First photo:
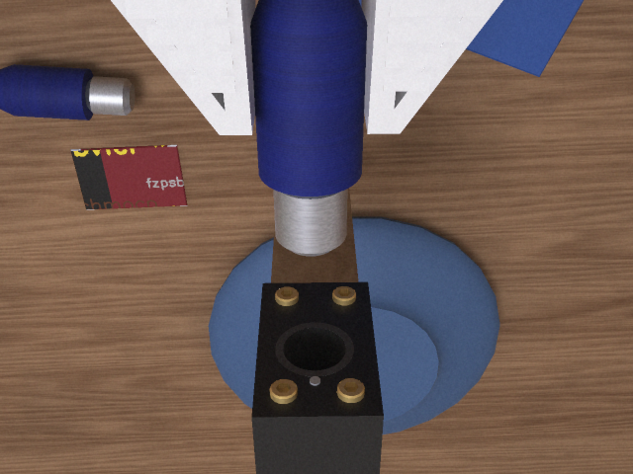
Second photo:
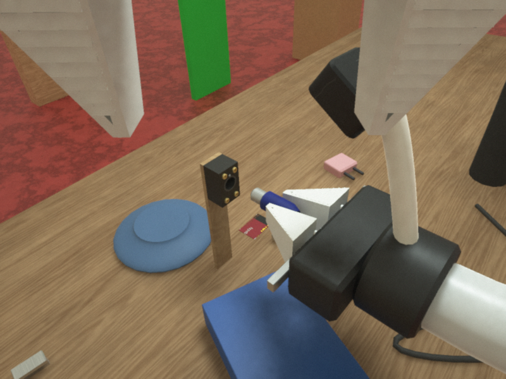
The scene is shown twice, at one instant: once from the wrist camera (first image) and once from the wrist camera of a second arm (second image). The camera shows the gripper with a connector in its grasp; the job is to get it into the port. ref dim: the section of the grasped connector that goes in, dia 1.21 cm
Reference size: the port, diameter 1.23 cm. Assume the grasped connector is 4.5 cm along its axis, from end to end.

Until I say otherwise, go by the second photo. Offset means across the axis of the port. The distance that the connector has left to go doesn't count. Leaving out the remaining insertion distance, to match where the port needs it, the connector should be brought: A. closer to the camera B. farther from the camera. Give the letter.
B
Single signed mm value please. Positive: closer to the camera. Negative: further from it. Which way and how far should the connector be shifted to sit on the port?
-2.0
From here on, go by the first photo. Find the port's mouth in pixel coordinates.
(314, 348)
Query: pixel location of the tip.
(311, 241)
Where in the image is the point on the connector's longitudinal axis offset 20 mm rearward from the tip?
(309, 135)
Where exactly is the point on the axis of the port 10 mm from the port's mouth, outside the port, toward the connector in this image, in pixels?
(314, 309)
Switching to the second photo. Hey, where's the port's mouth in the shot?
(230, 183)
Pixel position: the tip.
(253, 193)
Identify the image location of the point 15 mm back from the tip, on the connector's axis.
(267, 200)
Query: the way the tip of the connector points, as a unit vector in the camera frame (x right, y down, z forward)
[-0.75, -0.40, 0.53]
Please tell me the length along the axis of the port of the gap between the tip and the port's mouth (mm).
27.4
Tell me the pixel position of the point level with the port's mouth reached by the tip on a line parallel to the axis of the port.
(230, 180)
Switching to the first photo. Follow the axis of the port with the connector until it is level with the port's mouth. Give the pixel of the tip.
(312, 359)
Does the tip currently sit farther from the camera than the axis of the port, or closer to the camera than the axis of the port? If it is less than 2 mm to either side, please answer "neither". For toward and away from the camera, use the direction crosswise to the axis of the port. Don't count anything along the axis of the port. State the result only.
Closer
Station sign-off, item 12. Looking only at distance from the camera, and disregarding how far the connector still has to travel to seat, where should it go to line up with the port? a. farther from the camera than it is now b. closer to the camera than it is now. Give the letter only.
a
